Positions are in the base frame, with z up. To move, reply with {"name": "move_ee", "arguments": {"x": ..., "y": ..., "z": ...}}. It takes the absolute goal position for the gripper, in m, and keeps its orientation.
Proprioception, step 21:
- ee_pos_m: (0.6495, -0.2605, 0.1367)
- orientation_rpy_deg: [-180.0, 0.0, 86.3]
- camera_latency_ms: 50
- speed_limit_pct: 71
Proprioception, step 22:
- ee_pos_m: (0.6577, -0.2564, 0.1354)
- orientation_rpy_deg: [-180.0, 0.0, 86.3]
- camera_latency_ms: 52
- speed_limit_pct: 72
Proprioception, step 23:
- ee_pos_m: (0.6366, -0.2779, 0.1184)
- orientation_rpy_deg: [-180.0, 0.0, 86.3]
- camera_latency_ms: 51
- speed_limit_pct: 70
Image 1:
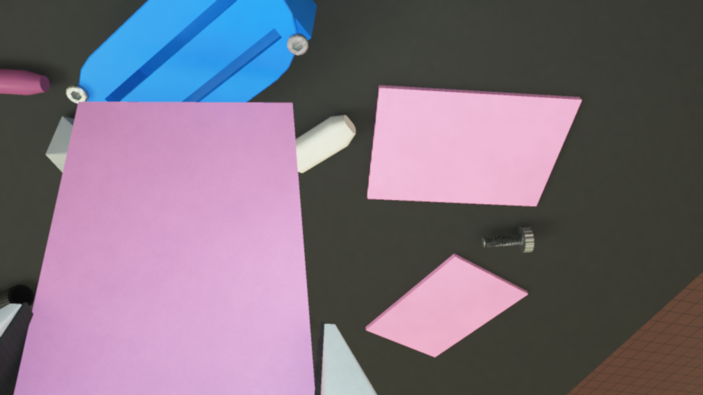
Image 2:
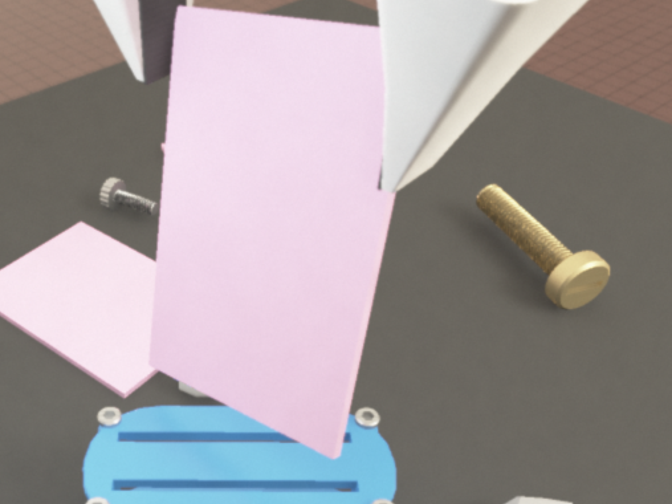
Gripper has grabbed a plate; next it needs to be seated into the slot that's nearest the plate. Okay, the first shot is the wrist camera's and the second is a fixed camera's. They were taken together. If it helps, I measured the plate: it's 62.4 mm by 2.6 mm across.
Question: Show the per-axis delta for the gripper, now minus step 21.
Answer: (-0.0129, -0.0174, -0.0183)
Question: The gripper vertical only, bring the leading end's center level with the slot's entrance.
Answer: {"name": "move_ee", "arguments": {"x": 0.6366, "y": -0.2779, "z": 0.1035}}
